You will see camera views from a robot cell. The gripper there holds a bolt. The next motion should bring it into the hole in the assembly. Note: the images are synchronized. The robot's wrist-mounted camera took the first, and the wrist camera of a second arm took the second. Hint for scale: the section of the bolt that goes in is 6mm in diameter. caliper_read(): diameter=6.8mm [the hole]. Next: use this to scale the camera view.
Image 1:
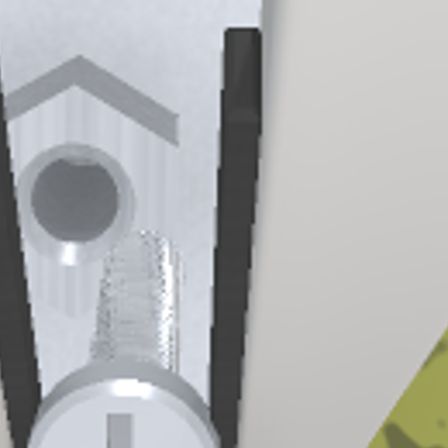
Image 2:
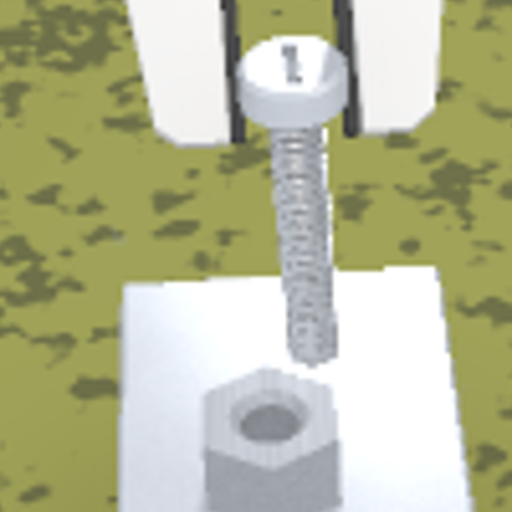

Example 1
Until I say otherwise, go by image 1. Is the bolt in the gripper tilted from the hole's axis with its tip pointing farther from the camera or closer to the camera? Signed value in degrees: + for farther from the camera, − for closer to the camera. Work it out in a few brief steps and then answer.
If it were straight, the bolt would be seen about 17° from end-on
It's seen about 18° from end-on
Its back end leans 18 - 17 = 1° farther from the camera, so its tip points closer to the camera
Answer: -1
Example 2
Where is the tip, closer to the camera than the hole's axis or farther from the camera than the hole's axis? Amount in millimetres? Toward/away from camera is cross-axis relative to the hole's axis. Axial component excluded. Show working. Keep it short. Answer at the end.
Image 1: tip at (144, 268), hole at (74, 204)
Image 2: tip at (314, 351), hole at (269, 416)
Let g be the gap along the axis, d the offset away from image 1's camera, and s the offset to the right in image 1
s ≈ 5.6 mm
In image 1 it looks 3.8 mm out along the axis: 0.27 g + 0.96 d - 0.05 s = 3.8
In image 2 it looks 6.9 mm out along the axis: 0.74 g - 0.67 d - 0.04 s = 6.9
Solving: g = 10.7 mm, d = 1.2 mm
Answer: 1.2 mm farther
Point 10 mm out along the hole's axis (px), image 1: (69, 242)
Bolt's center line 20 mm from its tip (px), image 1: (133, 362)
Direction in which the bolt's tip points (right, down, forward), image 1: [0.03, -0.49, 0.87]
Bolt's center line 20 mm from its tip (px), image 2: (303, 212)
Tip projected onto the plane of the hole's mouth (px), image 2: (317, 422)
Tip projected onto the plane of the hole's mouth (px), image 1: (145, 226)
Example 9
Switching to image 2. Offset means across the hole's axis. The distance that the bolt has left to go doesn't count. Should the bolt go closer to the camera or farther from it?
Farther
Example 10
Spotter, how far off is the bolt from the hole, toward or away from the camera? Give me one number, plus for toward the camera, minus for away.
+1.5 mm
